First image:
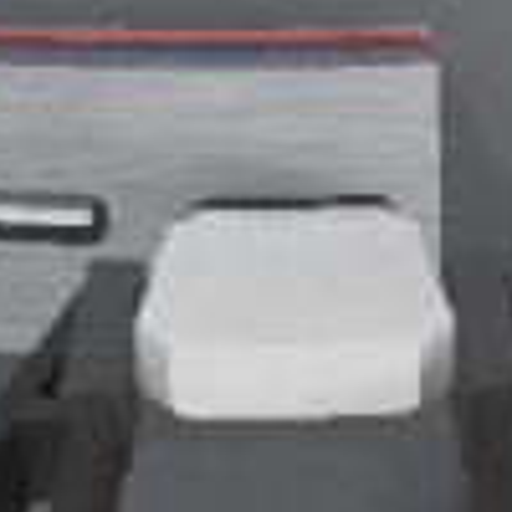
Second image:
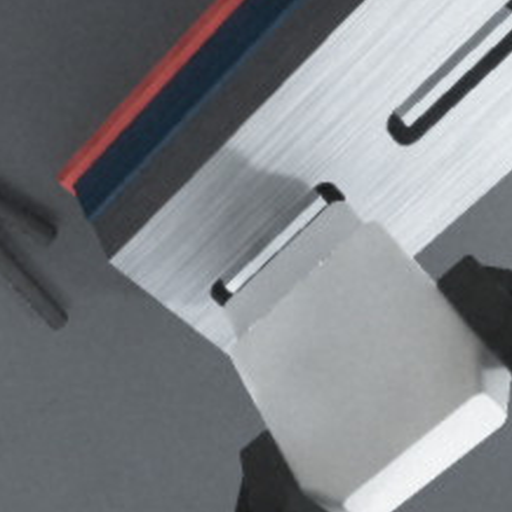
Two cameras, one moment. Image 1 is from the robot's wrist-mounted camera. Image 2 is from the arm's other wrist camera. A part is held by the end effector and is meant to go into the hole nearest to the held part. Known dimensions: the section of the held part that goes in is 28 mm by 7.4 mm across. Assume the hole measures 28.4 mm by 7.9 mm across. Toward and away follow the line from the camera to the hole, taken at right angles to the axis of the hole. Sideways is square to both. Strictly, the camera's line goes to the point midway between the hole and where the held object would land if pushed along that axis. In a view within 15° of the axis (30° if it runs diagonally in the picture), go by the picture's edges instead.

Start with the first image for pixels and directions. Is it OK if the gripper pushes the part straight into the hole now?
Yes. It's lined up and straight, so slide it straight in.
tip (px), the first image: (293, 233)
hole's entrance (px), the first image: (293, 222)
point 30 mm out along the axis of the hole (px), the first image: (294, 291)
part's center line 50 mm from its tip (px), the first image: (295, 374)
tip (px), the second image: (289, 265)
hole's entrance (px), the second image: (276, 248)
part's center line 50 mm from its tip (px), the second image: (418, 453)
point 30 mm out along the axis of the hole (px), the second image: (343, 345)
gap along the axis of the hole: 6.0 mm
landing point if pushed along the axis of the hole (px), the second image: (277, 248)
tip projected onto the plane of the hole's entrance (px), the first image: (292, 222)
